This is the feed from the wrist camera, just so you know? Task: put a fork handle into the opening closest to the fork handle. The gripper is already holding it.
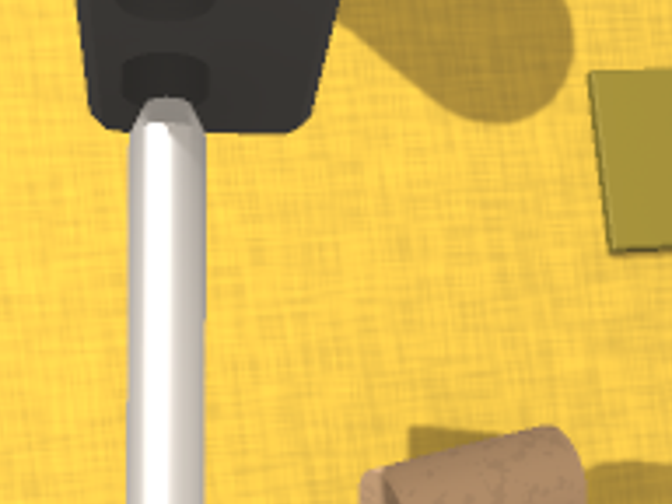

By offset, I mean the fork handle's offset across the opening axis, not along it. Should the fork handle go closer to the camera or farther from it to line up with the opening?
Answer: Closer
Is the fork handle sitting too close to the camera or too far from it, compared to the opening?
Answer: Too far
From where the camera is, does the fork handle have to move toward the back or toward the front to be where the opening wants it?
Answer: front
